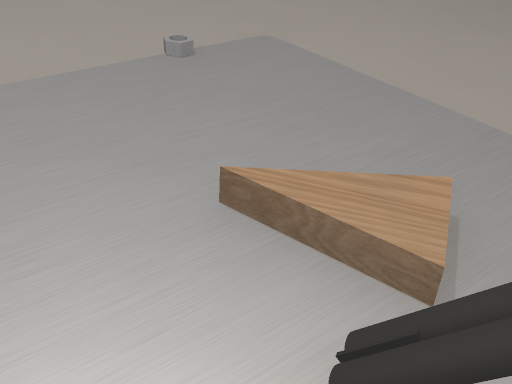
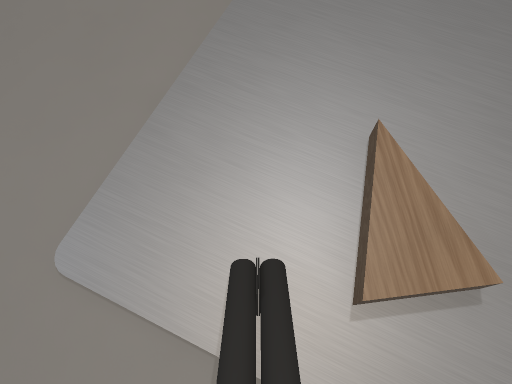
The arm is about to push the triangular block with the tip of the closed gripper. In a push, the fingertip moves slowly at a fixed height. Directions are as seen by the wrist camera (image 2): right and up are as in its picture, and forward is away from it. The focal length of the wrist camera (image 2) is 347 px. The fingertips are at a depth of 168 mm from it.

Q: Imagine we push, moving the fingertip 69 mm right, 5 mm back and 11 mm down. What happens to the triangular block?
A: It slides, and turns counterclockwise by about 40° (seen from above).
